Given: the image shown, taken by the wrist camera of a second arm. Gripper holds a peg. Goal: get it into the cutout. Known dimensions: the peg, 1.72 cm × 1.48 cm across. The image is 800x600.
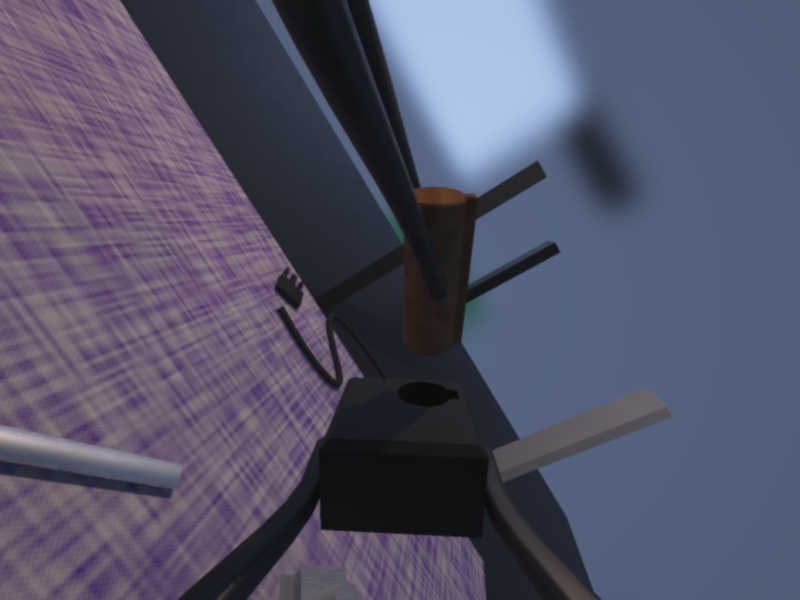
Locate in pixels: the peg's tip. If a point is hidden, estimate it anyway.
[428, 340]
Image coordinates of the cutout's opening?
[424, 393]
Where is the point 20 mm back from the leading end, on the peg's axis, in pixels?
[430, 283]
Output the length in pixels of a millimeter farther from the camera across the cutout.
1.5
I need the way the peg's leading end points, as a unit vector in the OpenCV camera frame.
[0.00, 0.84, 0.55]
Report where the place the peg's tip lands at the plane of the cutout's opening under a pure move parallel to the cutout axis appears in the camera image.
[425, 393]
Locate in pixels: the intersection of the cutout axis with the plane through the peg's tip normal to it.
[426, 339]
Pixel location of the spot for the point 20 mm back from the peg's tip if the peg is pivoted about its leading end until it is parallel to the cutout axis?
[431, 275]
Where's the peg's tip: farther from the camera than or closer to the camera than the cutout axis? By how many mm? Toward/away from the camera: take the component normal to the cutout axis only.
0 mm
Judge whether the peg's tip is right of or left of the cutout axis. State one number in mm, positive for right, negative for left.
0
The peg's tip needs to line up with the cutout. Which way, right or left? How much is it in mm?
0 mm
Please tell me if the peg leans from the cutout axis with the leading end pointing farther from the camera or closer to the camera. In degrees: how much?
22° farther
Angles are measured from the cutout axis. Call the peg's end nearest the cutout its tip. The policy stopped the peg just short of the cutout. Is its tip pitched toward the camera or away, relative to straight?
Its tip is pitched away from the camera.
